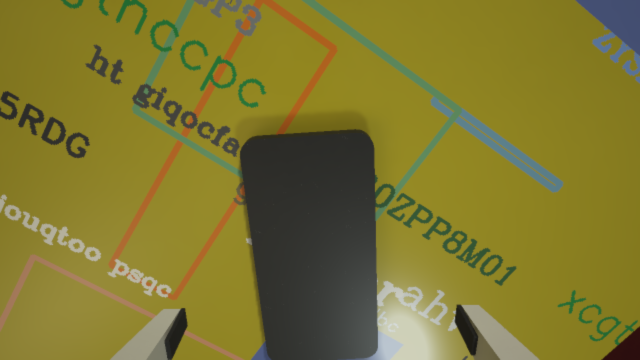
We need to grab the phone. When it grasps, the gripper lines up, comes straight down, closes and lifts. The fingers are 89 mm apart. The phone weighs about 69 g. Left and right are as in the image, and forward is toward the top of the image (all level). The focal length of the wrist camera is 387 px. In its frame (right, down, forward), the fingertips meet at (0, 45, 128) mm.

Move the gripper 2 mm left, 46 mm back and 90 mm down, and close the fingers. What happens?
It's held firmly, and lifts cleanly.

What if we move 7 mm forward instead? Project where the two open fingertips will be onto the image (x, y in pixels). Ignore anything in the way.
(184, 297) and (457, 293)

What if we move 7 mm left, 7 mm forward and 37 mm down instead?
(197, 243) and (411, 240)

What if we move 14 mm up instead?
(171, 347) and (471, 343)

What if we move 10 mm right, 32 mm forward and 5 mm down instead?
(210, 221) and (491, 218)
